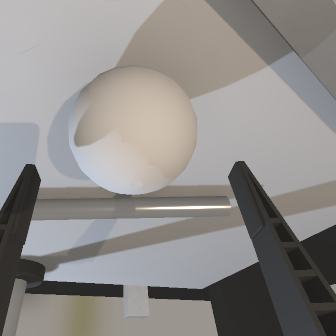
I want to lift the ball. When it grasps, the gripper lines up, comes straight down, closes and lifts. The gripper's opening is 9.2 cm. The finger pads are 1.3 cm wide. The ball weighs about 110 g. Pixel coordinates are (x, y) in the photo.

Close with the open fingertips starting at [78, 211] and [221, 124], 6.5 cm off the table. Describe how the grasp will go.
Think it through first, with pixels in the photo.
Way in: clear.
The fingers overlap it by 0.5 cm from their tips.
They meet a corner or a slope.
That's too steep for friction to hold.
Answer: It slips out of the fingers as they lift.
